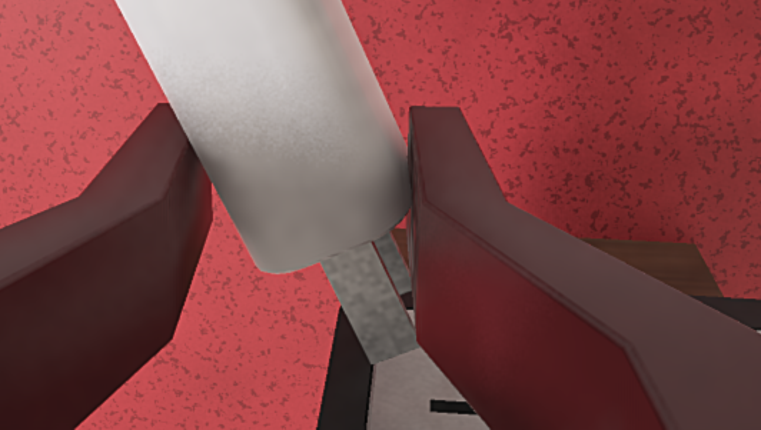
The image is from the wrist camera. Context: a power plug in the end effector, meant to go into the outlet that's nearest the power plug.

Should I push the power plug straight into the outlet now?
No. Tilt the power plug's back end 24 degrees right, pivoting on its leading end. Turn it 5 degrees clockwise, as seen from its back end. Shift the power plug 8.1 mm right and 3.6 mm to the near side. Then guide it straight in.
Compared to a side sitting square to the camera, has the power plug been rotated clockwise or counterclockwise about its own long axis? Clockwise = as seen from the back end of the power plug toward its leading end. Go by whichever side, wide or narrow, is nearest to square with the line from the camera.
Clockwise
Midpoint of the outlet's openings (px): (459, 372)
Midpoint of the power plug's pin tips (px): (395, 323)
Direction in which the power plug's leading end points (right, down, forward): [0.40, 0.88, 0.27]
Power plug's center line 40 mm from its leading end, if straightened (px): (404, 11)
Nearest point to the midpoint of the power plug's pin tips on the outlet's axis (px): (461, 345)
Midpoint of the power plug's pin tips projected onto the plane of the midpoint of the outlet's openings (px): (394, 349)
